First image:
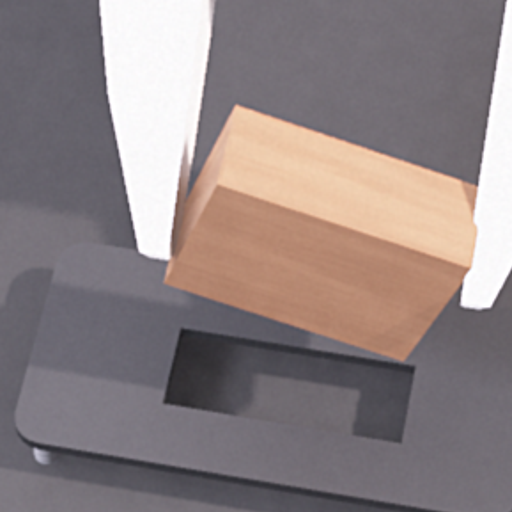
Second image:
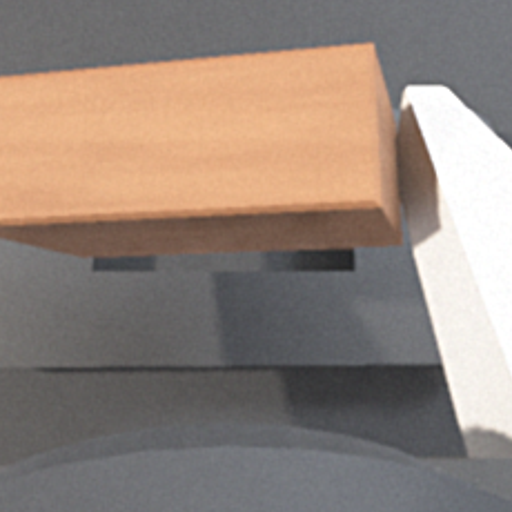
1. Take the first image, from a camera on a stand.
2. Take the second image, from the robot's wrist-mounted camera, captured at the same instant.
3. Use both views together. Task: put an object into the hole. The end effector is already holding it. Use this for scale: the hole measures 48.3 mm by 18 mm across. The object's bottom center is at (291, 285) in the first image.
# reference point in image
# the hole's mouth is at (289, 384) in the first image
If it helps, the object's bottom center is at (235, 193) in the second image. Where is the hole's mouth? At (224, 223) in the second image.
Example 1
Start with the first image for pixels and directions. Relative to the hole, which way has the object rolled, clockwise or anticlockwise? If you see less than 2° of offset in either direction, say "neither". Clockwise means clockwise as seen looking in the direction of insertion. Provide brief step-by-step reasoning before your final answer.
Across its bottom, its midline runs from (175, 247) to (406, 323)
Matched to the hole, that would run from (175, 247) to (406, 323)
So it's rolled about 0°
=> neither
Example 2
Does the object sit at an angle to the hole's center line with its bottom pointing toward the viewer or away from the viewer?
away
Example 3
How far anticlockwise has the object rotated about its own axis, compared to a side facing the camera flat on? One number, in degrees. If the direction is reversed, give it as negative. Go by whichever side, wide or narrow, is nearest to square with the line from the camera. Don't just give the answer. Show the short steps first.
Across its bottom, its midline runs from (175, 247) to (406, 323)
Square to the camera, that would run from (187, 220) to (395, 351)
So it's rolled about 17° anticlockwise
=> 17
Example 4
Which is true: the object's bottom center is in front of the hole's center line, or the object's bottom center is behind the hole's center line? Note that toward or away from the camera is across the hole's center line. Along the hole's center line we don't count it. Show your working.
Bottom at (291, 285), hole at (289, 384)
Gap along the axis ≈ 35.5 mm
Pushed straight in, it lands at (291, 379)
Its miss has a component of 4.8 px away from the viewer
Scale that way ≈ 4.34 px/mm
Offset = 4.8 / 4.34 = 1.1 mm
=> behind
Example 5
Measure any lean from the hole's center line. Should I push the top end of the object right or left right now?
Left
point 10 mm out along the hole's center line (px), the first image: (289, 359)
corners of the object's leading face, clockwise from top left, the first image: (184, 213), (412, 288), (399, 359), (166, 283)
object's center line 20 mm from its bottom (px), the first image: (324, 233)
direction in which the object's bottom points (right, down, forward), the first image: [-0.25, 0.48, 0.84]
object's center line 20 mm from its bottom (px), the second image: (198, 168)
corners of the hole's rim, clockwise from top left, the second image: (95, 175), (351, 176), (355, 271), (92, 272)
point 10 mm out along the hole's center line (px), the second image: (227, 214)
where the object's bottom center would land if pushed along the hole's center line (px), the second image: (223, 229)
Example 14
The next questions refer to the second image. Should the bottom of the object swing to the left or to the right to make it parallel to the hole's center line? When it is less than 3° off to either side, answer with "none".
left
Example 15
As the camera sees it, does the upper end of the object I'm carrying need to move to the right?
Yes
